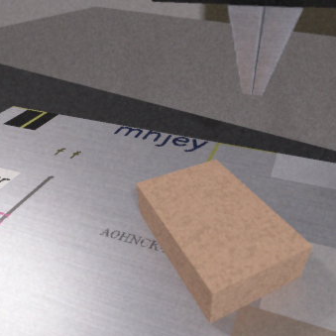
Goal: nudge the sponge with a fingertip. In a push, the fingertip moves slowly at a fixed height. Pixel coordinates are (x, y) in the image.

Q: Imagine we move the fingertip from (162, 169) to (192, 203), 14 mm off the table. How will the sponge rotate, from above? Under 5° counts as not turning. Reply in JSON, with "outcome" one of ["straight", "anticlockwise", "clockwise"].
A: {"outcome": "straight"}
